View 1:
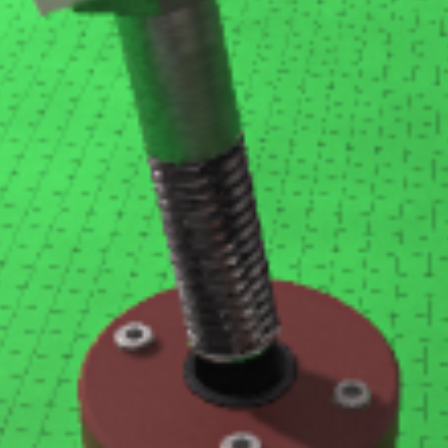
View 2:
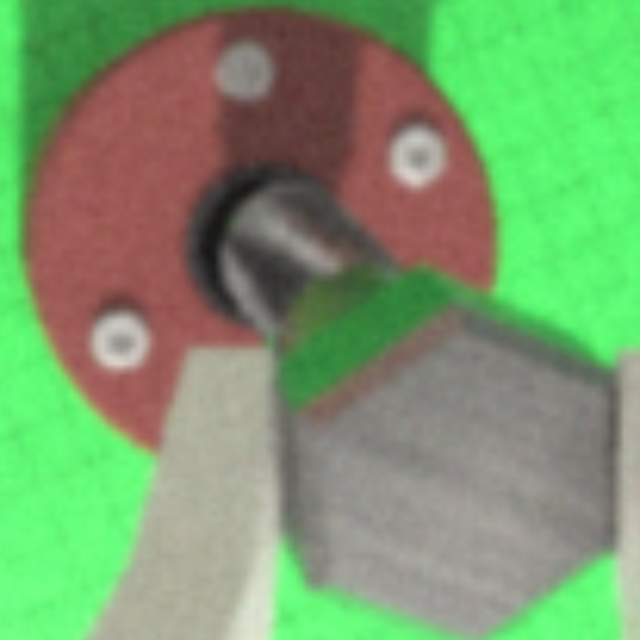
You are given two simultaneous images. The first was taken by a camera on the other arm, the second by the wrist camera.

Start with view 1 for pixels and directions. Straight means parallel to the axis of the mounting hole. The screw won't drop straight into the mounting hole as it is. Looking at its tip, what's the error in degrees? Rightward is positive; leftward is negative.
+9°

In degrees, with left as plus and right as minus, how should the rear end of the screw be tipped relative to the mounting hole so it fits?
-9°

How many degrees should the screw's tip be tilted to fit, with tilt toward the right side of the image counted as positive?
-9°

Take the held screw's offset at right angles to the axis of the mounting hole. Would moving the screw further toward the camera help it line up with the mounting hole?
No

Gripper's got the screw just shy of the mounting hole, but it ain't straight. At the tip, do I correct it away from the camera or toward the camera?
Away

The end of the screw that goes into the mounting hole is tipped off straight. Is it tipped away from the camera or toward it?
toward

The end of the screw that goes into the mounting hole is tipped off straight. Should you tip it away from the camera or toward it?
away
